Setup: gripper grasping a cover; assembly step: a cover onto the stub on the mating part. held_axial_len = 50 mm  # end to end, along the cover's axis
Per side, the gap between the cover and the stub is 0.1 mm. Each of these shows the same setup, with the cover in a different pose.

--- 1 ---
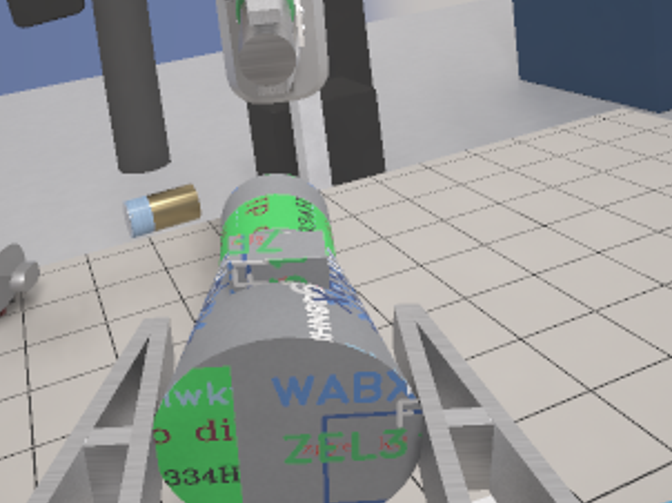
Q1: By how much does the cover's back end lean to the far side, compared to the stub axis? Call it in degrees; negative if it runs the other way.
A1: 1
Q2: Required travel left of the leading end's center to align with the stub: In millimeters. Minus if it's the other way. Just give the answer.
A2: 0.1
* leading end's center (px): (275, 218)
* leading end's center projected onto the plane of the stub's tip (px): (268, 70)

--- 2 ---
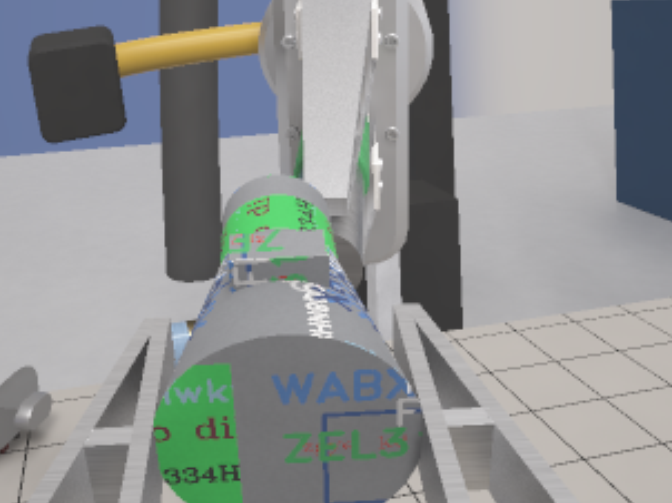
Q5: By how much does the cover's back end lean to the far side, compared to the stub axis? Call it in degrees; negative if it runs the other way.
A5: 5
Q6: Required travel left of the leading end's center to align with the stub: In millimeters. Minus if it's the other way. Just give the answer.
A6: -10.9
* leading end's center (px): (276, 219)
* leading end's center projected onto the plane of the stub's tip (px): (278, 208)

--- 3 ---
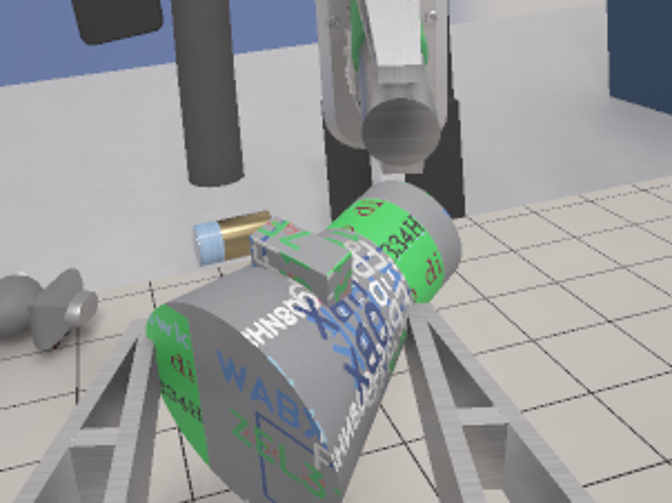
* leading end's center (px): (410, 229)
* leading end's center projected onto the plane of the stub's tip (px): (402, 169)

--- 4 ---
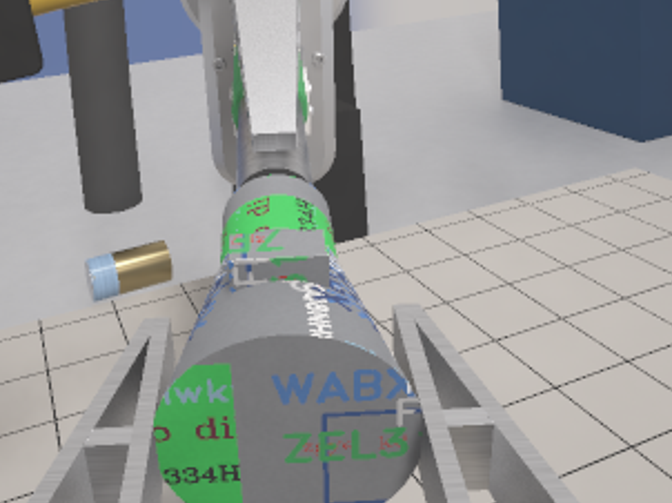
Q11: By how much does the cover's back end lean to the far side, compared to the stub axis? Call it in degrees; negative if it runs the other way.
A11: 0
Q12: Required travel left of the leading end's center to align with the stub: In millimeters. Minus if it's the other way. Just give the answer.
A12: 0.0
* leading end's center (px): (276, 219)
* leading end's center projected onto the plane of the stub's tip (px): (275, 202)

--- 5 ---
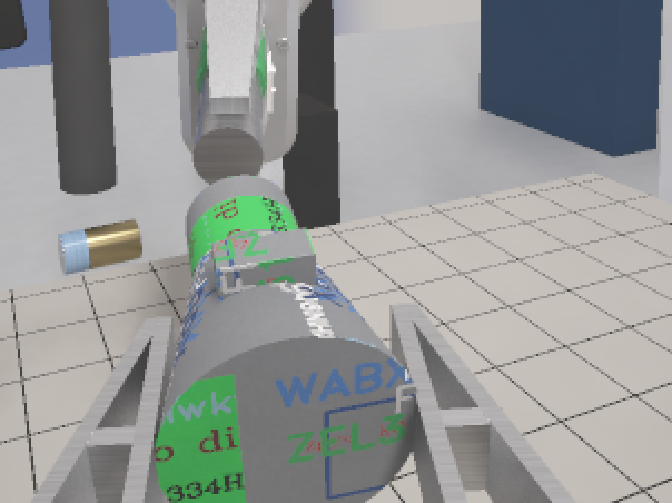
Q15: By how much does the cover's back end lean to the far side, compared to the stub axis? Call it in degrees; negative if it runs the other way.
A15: 1
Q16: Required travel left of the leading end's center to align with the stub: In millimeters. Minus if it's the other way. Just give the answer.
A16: 2.8
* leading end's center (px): (238, 220)
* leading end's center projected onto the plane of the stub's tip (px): (240, 149)
